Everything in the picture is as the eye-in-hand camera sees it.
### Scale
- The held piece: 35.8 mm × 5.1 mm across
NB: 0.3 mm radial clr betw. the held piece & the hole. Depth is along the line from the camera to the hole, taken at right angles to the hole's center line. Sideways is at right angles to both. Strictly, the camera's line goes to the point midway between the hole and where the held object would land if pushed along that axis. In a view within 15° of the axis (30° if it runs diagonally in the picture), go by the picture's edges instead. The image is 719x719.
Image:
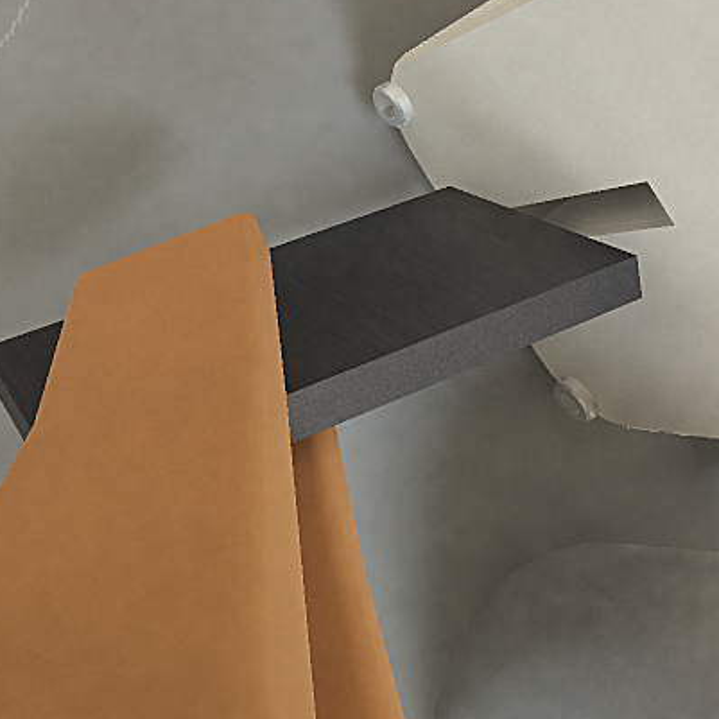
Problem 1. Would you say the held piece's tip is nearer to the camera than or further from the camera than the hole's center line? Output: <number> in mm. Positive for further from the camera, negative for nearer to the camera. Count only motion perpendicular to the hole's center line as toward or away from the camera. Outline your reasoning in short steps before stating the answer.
Tip at (536, 235), hole at (565, 218)
Gap along the axis ≈ 3.5 mm
Pushed straight in, it lands at (555, 220)
Its miss has a component of 8.7 px further from the camera
Scale that way ≈ 4.13 px/mm
Offset = 8.7 / 4.13 = 2.1 mm
Answer: 2.1
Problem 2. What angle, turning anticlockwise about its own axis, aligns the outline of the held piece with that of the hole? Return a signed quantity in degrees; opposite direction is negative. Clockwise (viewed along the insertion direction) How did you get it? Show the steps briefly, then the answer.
Across its tip, its midline runs from (533, 216) to (539, 254)
Matched to the hole, that would run from (529, 215) to (543, 254)
So it's rolled about 20° clockwise
Answer: 20
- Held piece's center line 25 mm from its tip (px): (365, 299)
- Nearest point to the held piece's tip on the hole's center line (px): (546, 233)
